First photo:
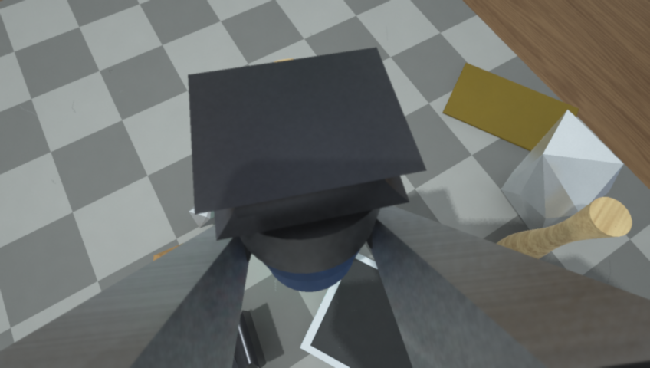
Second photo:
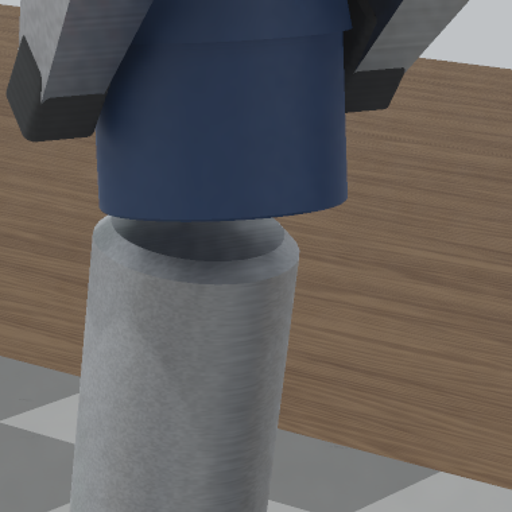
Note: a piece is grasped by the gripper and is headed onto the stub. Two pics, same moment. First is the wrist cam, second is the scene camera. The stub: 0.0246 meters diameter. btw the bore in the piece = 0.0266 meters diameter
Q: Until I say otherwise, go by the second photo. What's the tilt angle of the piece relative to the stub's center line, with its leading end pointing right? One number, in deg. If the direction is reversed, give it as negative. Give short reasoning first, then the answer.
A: Leading end at [223, 204]
20 mm back along its center line: [216, 29]
If it were straight, that would be at [241, 38]
The difference has a component of 26.1 px left
At about 8.89 px/mm, that's 26.1 / 8.89 = 2.9 mm
Its rear end leans asin(2.9 / 20) = 8° that way, so its leading end points right
=> +8

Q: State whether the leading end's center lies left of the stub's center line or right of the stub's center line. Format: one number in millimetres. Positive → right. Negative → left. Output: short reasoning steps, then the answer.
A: Leading end at [223, 204], stub at [197, 226]
Gap along the axis ≈ 5.1 mm
Pushed straight on, it lands at [218, 244]
Its miss has a component of 22.8 px right
Scale that way ≈ 8.54 px/mm
Offset = 22.8 / 8.54 = 2.7 mm
=> +2.7

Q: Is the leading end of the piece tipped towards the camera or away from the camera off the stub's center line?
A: towards

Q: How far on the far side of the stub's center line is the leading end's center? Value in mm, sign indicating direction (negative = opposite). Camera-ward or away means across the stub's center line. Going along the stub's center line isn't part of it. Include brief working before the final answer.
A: Leading end at [223, 204], stub at [197, 226]
Gap along the axis ≈ 5.1 mm
Pushed straight on, it lands at [218, 244]
Its miss has a component of 15.9 px towards the camera
Scale that way ≈ 3.24 px/mm
Offset = 15.9 / 3.24 = 4.9 mm
=> -4.9
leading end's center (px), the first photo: [309, 245]
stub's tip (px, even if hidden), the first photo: [307, 228]
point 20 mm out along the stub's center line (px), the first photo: [308, 223]
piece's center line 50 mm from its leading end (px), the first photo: [302, 162]
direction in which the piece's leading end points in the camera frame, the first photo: [-0.01, 0.46, 0.89]
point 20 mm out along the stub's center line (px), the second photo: [214, 65]
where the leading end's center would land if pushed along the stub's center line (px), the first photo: [309, 245]

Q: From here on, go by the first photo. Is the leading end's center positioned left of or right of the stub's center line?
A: right

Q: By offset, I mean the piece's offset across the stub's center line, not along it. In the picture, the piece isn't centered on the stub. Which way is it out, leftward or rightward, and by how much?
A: Rightward, 0.6 mm
